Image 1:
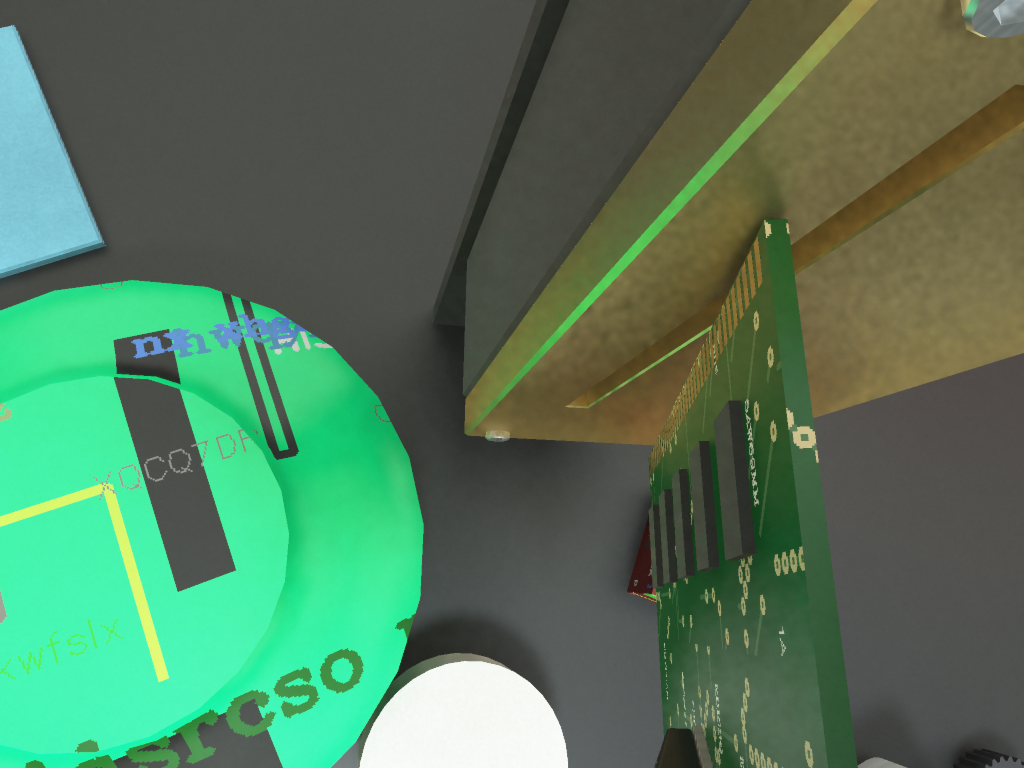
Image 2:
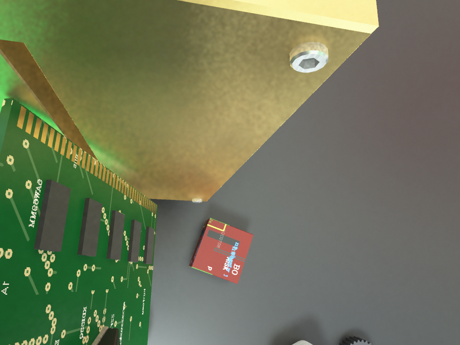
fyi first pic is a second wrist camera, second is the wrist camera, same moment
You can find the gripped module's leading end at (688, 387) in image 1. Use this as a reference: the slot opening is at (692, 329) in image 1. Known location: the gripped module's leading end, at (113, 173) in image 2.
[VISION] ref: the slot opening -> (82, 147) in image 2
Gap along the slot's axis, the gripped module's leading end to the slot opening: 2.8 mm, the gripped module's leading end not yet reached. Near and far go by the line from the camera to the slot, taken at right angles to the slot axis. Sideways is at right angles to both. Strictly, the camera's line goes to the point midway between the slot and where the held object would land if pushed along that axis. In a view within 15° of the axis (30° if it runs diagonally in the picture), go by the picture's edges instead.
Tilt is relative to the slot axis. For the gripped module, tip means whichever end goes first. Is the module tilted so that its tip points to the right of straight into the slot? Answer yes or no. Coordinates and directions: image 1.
no

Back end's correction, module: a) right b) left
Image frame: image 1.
b

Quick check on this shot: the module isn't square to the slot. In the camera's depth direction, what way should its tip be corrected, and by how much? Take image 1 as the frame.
Toward the camera, 4°

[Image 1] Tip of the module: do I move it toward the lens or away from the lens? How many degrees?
Toward the lens, 4°

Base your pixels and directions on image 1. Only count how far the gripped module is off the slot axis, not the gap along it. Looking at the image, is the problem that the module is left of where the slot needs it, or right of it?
It's left of it.

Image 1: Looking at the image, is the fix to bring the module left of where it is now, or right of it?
The fix is to bring it right.

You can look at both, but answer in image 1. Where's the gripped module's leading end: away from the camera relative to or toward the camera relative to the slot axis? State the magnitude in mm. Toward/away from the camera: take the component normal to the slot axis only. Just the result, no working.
Away, 14 mm

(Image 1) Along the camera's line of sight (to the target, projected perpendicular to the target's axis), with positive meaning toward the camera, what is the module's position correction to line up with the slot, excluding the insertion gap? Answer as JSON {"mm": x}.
{"mm": 14}

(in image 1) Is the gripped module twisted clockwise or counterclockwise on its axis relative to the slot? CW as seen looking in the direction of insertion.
Counterclockwise

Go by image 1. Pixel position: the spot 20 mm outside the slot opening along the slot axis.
(701, 525)

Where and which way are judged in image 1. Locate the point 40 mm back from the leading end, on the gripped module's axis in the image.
(715, 752)

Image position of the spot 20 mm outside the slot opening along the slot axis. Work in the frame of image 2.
(70, 235)

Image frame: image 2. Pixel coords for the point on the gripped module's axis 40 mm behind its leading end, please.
(93, 338)

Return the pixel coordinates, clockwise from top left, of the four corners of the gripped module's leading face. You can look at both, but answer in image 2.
(11, 103), (21, 103), (156, 203), (152, 204)

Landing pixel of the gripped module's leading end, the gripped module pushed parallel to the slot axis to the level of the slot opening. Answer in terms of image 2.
(114, 163)

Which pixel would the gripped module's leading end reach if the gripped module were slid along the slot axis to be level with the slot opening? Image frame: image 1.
(687, 364)
